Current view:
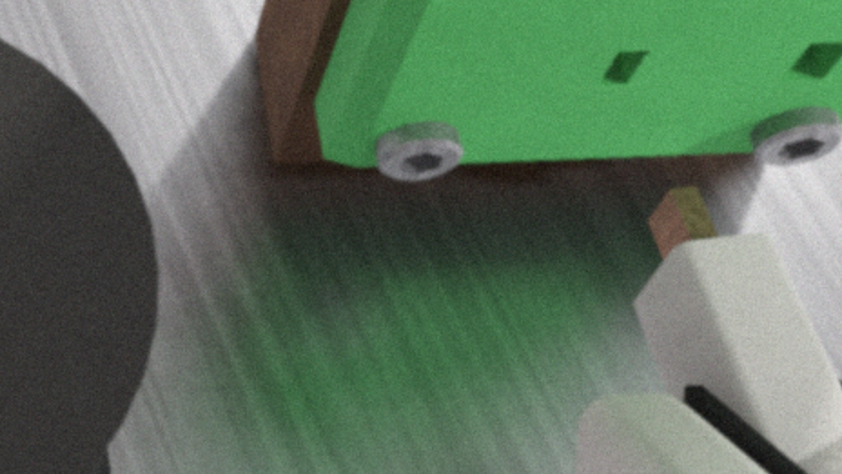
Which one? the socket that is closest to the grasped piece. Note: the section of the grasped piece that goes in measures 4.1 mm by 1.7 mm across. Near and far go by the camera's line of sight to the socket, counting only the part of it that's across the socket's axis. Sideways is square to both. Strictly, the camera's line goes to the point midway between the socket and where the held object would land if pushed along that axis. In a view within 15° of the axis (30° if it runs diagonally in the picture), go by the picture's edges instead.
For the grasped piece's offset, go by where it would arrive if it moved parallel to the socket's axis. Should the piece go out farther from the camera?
Yes
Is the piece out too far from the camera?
No
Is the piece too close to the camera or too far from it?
Too close
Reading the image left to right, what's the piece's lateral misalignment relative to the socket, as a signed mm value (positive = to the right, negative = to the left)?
+1 mm
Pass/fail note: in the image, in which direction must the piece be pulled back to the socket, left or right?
Left
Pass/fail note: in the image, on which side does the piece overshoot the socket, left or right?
Right
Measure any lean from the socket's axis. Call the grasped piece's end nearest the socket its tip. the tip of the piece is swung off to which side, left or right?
left
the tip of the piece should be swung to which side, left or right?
right
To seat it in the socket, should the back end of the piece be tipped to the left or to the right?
left
